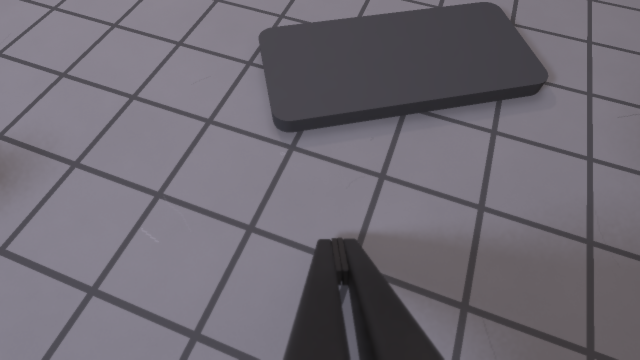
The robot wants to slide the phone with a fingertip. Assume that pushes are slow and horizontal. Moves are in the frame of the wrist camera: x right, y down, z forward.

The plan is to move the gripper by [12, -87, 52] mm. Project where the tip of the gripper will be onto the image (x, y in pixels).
[353, 72]

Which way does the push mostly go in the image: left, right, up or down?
up

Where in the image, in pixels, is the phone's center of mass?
[397, 60]

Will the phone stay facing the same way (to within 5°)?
No

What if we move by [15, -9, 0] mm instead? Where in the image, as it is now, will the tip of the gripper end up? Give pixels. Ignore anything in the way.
[372, 223]

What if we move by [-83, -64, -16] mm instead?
[114, 79]
